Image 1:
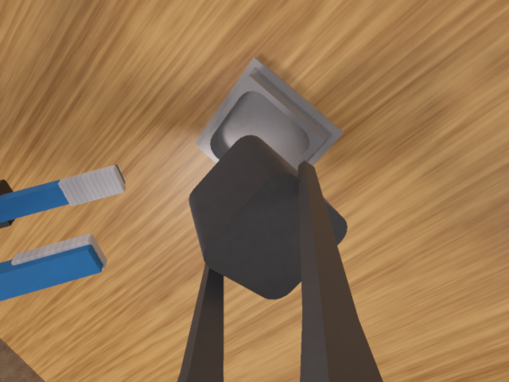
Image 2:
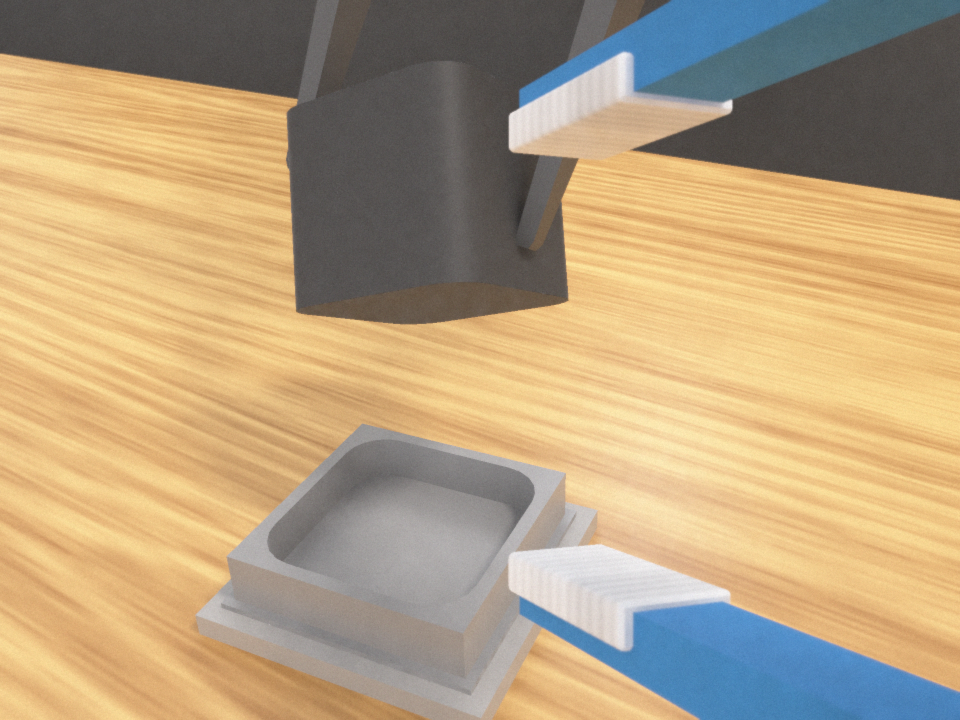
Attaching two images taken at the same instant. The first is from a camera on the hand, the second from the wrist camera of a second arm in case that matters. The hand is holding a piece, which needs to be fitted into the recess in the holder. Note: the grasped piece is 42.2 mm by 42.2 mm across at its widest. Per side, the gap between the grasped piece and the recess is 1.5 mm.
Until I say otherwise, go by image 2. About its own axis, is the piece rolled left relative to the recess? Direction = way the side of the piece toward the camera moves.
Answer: yes
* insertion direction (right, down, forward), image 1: [0.29, -0.36, 0.89]
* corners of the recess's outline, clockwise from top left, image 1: (249, 83), (316, 141), (264, 198), (204, 147)
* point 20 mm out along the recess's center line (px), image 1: (245, 154)
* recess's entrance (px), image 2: (404, 512)
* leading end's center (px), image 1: (249, 192)
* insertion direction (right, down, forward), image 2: [0.03, 0.87, 0.49]
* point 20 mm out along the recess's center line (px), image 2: (398, 431)
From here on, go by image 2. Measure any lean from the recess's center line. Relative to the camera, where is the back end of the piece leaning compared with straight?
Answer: Away from the camera
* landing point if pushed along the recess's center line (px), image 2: (445, 480)
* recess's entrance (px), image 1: (257, 144)
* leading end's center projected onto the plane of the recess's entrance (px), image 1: (273, 163)
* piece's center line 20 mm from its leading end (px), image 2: (429, 205)
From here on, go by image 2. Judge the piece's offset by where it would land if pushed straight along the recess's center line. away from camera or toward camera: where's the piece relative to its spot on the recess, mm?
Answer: away from camera, 10.1 mm
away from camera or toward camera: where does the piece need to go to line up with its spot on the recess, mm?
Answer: toward camera, 10.1 mm
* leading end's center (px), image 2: (435, 306)
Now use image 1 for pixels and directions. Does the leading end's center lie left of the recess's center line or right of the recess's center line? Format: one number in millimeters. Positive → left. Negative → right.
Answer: -8.9
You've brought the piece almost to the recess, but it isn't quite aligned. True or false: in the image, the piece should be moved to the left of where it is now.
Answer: True
